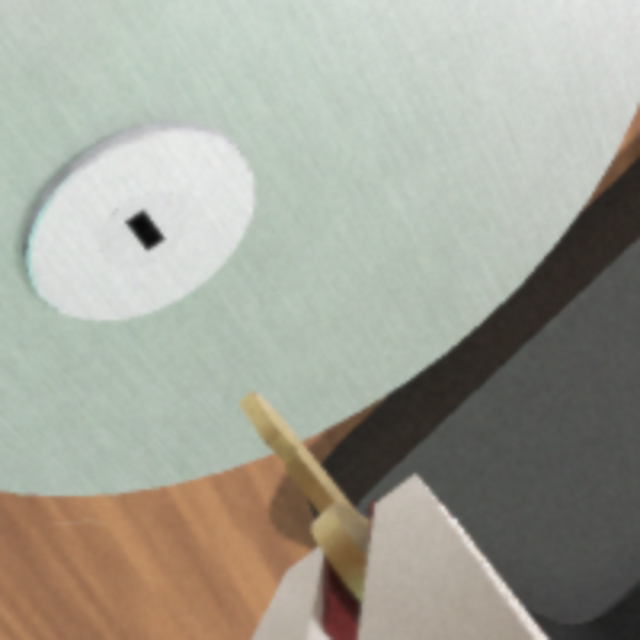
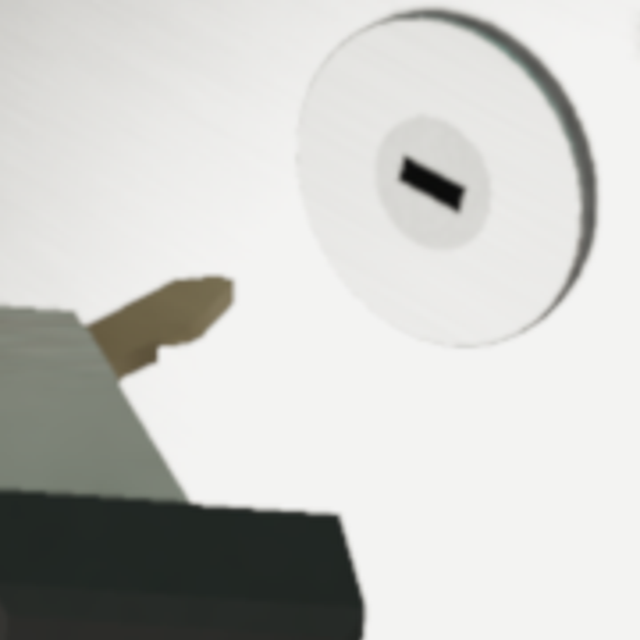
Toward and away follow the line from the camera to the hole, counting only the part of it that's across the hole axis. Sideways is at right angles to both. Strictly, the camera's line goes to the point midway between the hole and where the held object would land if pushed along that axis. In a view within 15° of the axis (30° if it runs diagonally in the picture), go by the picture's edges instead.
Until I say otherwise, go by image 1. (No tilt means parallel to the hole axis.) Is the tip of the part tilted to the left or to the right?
The tip is tilted to the left.
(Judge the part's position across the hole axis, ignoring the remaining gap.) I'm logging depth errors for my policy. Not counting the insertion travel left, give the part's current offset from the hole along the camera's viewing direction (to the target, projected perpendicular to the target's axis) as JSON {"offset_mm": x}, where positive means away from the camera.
{"offset_mm": -1.7}
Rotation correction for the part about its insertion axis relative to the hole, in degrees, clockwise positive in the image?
+11
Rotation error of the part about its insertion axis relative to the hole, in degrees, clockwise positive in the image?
-11
